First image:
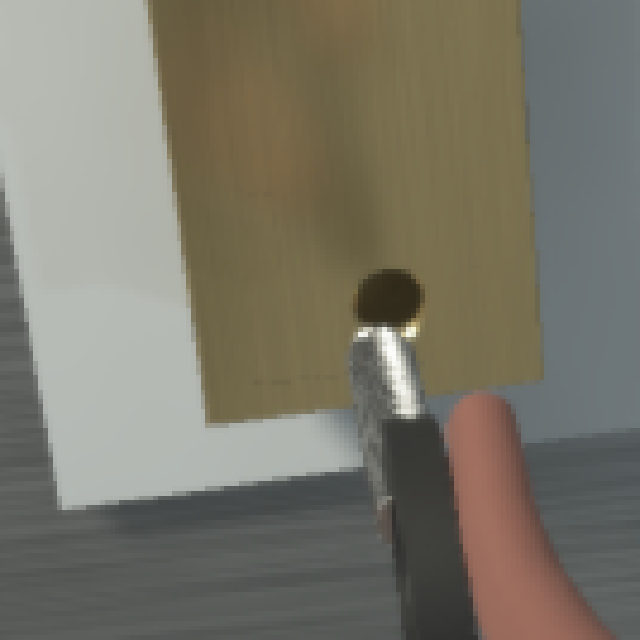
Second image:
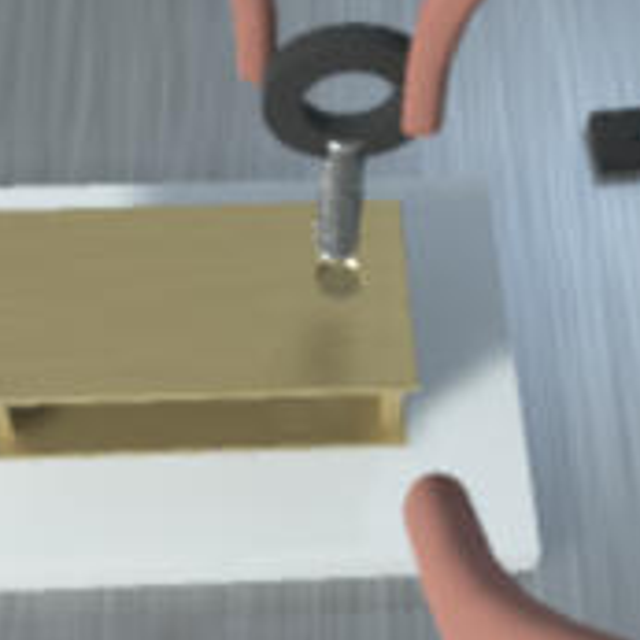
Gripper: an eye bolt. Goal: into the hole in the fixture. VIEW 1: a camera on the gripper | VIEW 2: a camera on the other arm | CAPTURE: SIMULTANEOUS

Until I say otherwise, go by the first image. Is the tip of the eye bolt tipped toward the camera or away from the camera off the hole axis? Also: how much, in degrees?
0.0°
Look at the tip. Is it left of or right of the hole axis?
left
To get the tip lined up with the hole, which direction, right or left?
right
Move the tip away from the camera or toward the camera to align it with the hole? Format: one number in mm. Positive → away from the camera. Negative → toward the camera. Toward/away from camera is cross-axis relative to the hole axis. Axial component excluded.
2
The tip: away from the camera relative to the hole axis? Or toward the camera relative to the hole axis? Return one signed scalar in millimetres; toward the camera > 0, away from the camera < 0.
2
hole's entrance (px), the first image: (390,305)
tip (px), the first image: (379,355)
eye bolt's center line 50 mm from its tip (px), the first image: (439,624)
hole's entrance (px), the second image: (339,278)
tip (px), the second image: (336,245)
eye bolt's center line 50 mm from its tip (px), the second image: (351,66)
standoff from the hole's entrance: 16 mm
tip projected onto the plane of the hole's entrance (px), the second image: (332,290)
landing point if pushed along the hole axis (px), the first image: (366,297)
